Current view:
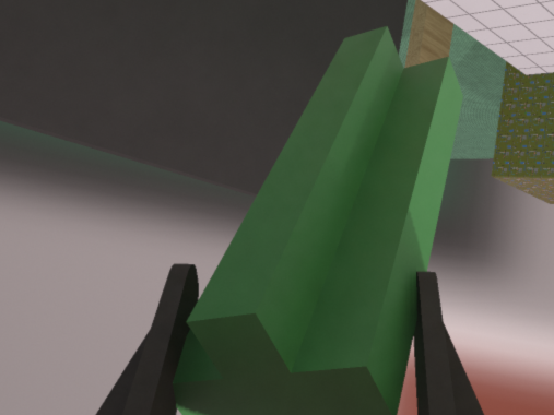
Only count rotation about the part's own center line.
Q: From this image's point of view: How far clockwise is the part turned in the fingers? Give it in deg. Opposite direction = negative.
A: -24
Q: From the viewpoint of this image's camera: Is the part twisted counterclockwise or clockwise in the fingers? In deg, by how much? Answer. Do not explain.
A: Counterclockwise, 24°
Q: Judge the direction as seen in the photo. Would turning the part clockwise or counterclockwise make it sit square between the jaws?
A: Clockwise
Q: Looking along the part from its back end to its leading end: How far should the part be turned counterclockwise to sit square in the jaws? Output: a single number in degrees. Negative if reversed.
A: -24
